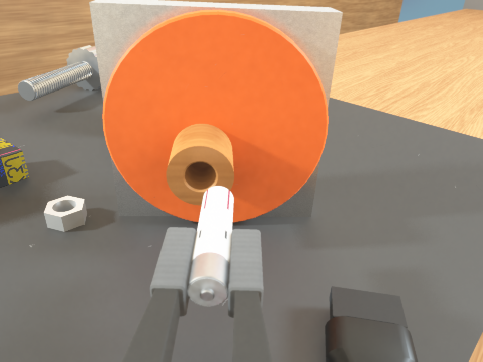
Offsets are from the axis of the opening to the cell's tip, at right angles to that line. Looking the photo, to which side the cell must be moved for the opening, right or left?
Left

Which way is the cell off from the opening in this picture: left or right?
right

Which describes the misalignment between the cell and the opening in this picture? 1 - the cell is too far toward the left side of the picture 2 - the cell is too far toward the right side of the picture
2

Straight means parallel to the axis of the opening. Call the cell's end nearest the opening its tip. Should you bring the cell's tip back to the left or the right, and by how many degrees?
The left, 3.4°
